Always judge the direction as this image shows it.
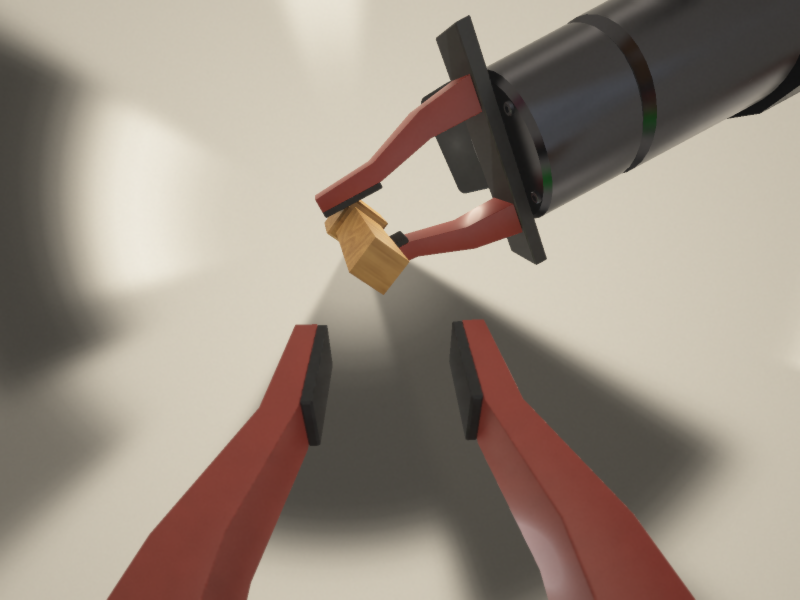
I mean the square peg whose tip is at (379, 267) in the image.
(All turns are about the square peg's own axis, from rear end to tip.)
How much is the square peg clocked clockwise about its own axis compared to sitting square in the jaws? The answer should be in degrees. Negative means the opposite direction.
-26
